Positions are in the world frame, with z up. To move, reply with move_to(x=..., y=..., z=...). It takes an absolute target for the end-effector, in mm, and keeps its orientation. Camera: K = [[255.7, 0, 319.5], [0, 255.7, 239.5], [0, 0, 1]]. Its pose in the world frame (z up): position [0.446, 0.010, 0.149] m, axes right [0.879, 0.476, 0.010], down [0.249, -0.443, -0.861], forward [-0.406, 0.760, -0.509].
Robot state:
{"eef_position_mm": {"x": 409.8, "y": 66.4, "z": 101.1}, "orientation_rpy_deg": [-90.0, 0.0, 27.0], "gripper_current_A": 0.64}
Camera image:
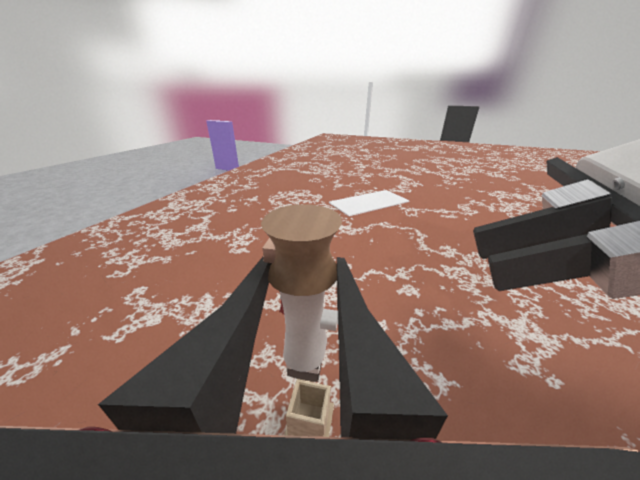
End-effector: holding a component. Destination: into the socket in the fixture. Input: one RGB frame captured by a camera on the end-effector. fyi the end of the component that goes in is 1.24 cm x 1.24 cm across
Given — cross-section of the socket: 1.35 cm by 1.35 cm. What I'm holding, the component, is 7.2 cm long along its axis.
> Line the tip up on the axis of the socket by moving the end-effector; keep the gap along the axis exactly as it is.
move_to(x=409.8, y=68.2, z=101.1)
